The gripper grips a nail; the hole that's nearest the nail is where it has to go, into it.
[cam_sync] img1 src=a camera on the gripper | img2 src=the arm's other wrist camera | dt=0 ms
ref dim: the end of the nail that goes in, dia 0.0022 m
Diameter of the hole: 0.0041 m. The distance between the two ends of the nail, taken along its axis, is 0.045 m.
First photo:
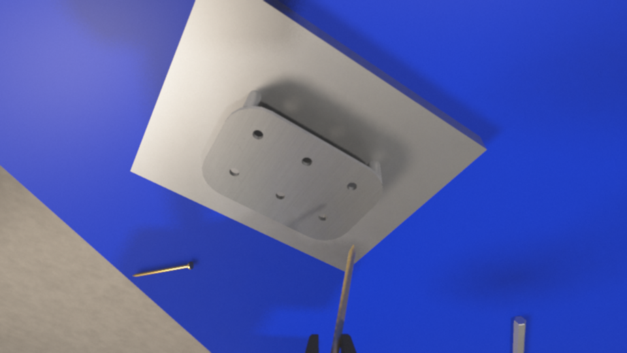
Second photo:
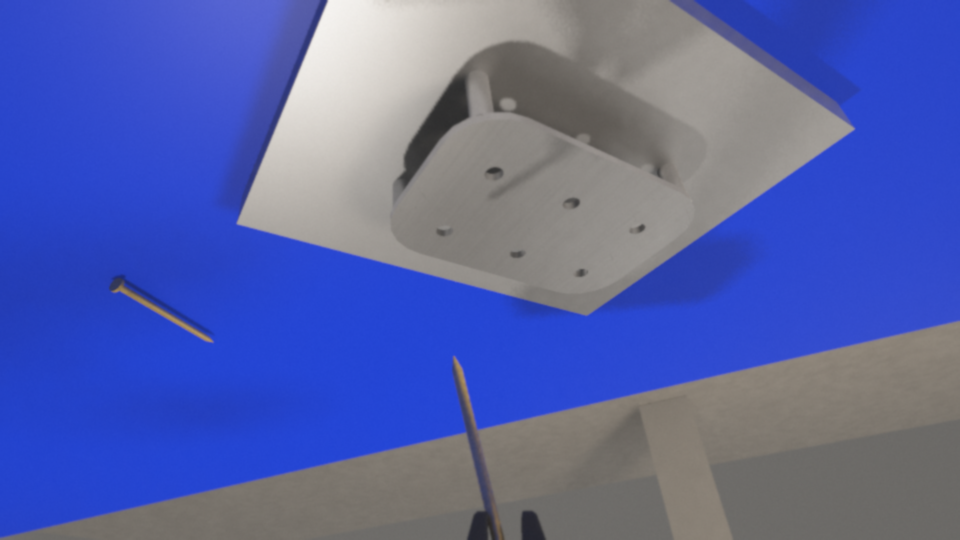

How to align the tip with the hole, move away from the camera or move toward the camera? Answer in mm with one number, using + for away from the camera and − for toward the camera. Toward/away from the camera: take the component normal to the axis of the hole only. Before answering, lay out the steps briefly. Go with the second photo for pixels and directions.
The second photo: tip at (453, 356), hole at (444, 231)
The first photo: tip at (353, 244), hole at (352, 186)
Let g be the gap along the axis, d the offset away from the second photo's camera, and s the offset to the right in the second photo
s ≈ 0.0 mm
In the second photo it looks 26.2 mm out along the axis: 0.78 g + 0.62 d = 26.2
In the first photo it looks 19.5 mm out along the axis: 0.64 g - 0.77 d - 0.07 s = 19.5
Solving: g = 32.3 mm, d = 1.6 mm
Final answer: -1.6
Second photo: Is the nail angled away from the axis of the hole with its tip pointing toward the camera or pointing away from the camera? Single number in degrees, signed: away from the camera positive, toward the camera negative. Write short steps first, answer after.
If it were straight, the nail would be seen about 64° from end-on
It's seen about 62° from end-on
Its tail end leans 64 - 62 = 2° toward the camera, so its tip points away from the camera
Final answer: +2
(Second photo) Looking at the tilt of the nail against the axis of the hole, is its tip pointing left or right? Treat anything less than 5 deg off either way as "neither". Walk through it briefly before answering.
Tip at (453, 356)
30 mm back along its center line: (489, 503)
If it were straight, that would be at (464, 509)
The difference has a component of 24.8 px right
At about 5.63 px/mm, that's 24.8 / 5.63 = 4.4 mm
Its tail end leans asin(4.4 / 30) = 8° that way, so its tip points left
Final answer: left
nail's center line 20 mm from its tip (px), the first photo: (344, 297)
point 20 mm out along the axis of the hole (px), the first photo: (352, 221)
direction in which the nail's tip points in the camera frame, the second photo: [-0.23, -0.77, 0.59]
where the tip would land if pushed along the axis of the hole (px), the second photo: (444, 234)
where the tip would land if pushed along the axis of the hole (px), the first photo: (352, 183)
